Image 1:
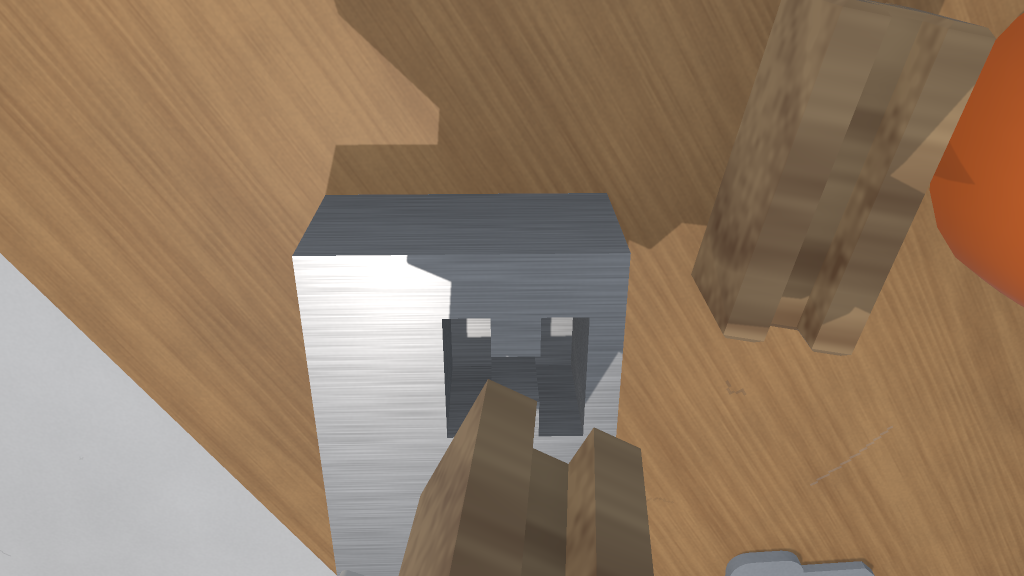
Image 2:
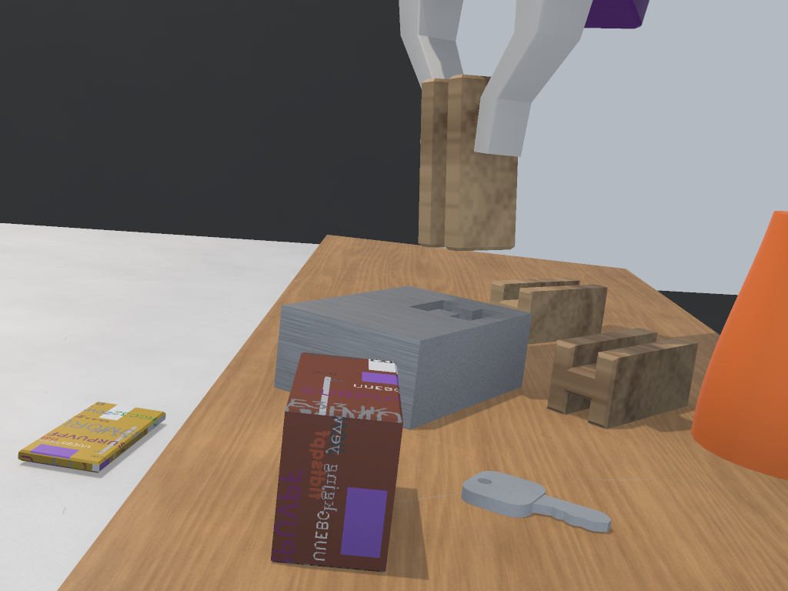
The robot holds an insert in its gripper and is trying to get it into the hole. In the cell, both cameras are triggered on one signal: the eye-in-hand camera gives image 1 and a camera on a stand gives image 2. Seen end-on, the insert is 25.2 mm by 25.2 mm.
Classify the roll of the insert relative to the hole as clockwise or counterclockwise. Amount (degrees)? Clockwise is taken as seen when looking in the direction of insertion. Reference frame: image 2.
26 degrees clockwise
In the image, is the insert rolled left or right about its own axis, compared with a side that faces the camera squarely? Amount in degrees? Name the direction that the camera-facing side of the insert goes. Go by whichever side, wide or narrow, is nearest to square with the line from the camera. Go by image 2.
35 degrees right
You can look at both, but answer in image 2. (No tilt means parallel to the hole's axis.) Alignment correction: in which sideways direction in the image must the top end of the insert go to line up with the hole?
Right
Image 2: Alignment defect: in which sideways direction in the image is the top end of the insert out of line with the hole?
Left
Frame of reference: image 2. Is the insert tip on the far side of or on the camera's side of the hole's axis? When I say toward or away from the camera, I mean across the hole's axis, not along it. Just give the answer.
camera's side
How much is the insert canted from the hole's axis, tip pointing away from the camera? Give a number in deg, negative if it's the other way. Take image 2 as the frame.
-3
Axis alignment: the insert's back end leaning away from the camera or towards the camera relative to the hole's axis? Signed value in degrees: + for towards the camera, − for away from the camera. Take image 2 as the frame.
-3
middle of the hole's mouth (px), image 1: (515, 379)
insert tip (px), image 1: (527, 467)
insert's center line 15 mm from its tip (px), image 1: (520, 539)
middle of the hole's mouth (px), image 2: (456, 309)
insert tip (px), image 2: (465, 248)
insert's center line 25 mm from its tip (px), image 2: (467, 179)
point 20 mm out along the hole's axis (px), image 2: (462, 256)
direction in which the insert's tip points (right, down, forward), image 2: [-0.02, 0.99, 0.12]
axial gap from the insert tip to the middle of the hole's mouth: 23.4 mm
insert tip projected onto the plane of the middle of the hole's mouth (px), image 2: (457, 310)
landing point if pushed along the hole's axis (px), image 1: (521, 382)
